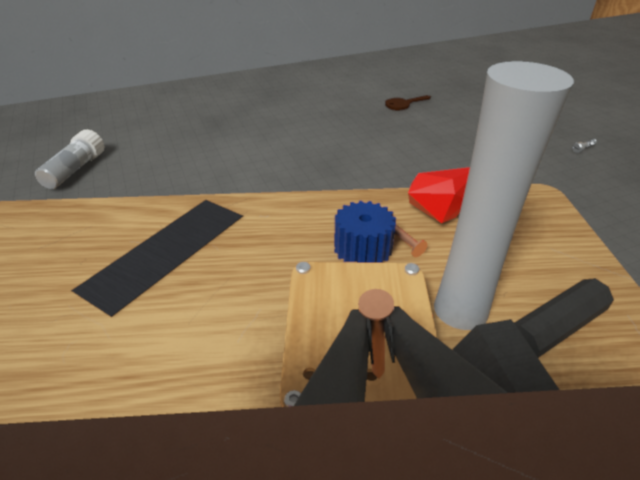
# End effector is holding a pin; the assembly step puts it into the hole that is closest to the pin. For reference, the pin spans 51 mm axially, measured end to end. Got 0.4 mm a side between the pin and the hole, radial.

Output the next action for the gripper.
Tilt the pin's top 4.5° right and 9.4° away from the camera, pivoting on its bottom. Shift the pin 3.1 mm left and 1.0 mm away from the camera. Then slide it straight in.

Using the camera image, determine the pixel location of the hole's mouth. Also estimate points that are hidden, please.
(371, 374)

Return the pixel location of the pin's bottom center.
(378, 378)

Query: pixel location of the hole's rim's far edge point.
(371, 368)

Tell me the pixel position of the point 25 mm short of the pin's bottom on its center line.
(377, 345)

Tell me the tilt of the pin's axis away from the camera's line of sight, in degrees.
25.0

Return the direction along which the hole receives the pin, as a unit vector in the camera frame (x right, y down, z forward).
[0.00, 0.76, 0.65]

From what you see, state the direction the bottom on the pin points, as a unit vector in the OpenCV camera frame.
[0.11, 0.65, 0.75]

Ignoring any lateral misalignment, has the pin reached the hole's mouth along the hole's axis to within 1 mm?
yes

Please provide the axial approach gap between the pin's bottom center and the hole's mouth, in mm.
0.2

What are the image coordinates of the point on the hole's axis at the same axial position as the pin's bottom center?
(371, 374)

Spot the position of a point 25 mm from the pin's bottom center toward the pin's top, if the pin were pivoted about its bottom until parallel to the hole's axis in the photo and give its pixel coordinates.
(384, 336)

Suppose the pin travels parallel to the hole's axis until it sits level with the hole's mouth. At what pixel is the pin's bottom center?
(378, 378)

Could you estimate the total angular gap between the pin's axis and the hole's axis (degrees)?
10.4
